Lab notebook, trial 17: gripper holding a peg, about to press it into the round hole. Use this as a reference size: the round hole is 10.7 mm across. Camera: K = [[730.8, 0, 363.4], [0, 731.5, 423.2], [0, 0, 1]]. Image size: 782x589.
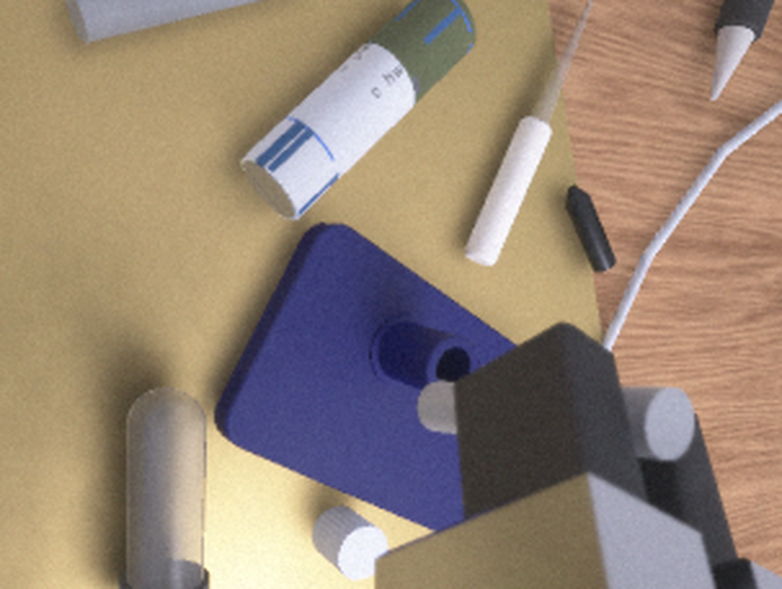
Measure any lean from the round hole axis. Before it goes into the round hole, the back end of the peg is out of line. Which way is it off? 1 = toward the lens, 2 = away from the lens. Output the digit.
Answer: 1
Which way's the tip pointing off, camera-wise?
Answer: Away from the camera.
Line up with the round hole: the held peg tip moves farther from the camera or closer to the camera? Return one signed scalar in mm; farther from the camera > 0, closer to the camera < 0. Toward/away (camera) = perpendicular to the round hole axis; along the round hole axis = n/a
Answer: 22.3
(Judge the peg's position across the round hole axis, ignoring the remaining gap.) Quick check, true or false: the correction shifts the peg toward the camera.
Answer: False
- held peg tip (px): (438, 406)
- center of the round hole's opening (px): (453, 367)
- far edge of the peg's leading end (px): (457, 412)
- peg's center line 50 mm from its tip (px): (638, 421)
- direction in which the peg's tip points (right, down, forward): [-0.49, -0.06, 0.87]
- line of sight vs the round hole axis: 39.6 deg
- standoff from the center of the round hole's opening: 26.6 mm
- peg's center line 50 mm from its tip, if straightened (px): (638, 488)
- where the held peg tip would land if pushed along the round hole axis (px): (370, 379)
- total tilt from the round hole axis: 11.7 deg
